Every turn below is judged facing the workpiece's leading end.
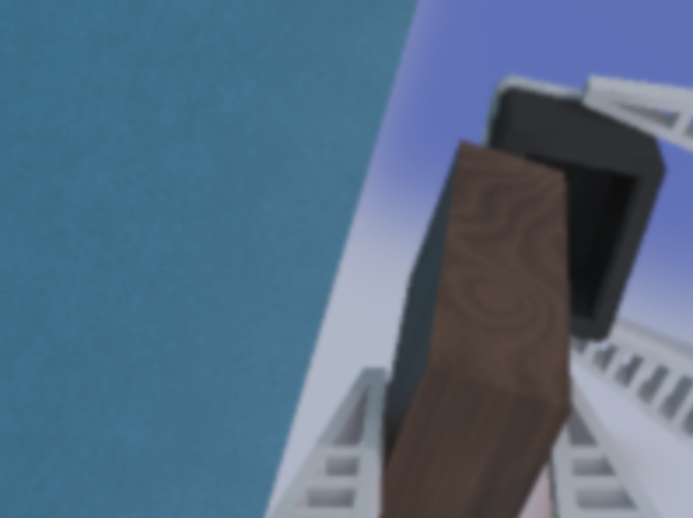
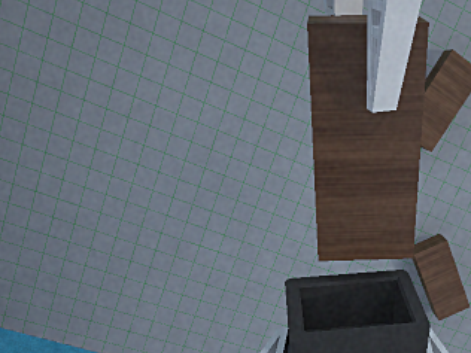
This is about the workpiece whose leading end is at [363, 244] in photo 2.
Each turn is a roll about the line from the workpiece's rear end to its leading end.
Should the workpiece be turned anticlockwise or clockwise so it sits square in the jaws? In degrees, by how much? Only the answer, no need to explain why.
clockwise, 18.8°
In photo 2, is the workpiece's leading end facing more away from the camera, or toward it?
away
